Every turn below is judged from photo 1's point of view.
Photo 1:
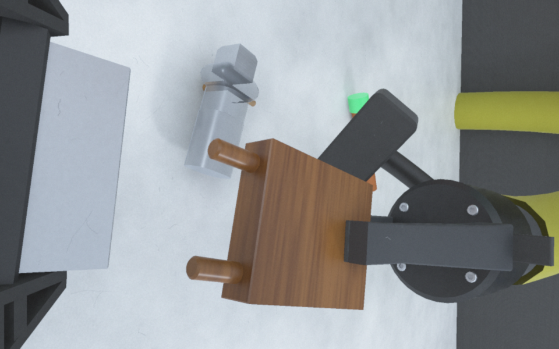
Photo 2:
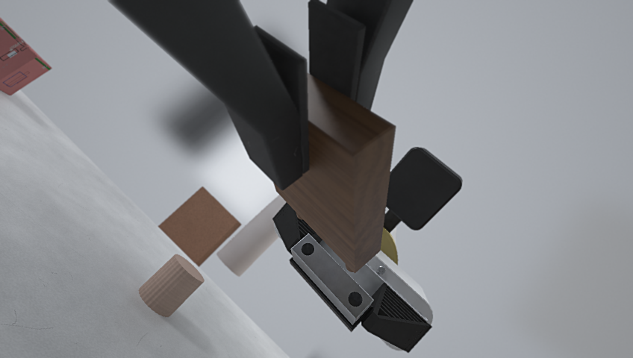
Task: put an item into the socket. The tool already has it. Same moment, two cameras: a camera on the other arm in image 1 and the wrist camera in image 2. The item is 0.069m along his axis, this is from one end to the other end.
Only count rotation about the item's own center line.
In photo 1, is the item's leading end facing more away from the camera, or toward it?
toward
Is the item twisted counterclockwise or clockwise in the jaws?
counterclockwise
